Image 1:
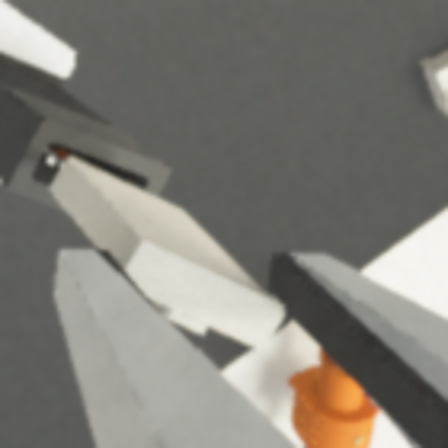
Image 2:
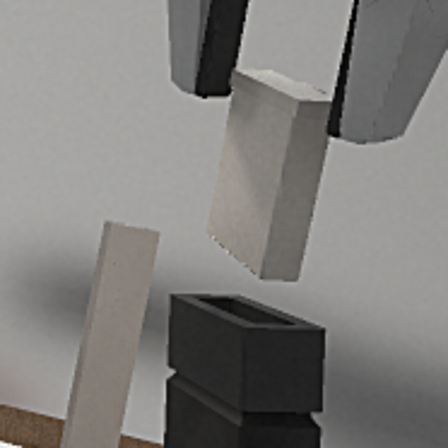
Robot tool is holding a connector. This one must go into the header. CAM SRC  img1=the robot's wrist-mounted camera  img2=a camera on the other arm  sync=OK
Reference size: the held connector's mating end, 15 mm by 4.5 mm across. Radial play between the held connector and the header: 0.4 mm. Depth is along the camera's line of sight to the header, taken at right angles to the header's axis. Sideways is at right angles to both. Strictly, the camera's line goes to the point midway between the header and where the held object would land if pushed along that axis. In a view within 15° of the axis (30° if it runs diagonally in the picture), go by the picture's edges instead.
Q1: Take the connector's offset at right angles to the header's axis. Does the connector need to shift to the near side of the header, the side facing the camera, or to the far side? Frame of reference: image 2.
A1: far

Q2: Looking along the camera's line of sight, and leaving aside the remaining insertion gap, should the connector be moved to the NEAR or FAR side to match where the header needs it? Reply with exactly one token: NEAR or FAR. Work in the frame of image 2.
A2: FAR

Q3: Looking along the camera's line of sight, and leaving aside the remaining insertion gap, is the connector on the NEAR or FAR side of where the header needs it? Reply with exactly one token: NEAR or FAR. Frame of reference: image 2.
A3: NEAR

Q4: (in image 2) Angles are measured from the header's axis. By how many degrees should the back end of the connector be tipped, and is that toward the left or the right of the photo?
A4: 8°, toward the left.

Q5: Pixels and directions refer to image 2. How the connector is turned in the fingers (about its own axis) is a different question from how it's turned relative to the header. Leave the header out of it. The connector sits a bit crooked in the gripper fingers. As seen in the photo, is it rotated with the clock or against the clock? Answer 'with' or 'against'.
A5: with

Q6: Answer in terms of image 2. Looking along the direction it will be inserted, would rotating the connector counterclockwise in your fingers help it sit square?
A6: Yes

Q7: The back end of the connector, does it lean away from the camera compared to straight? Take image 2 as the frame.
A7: No

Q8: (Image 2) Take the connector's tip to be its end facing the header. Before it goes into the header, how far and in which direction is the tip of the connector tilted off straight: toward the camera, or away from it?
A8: 11° away from the camera
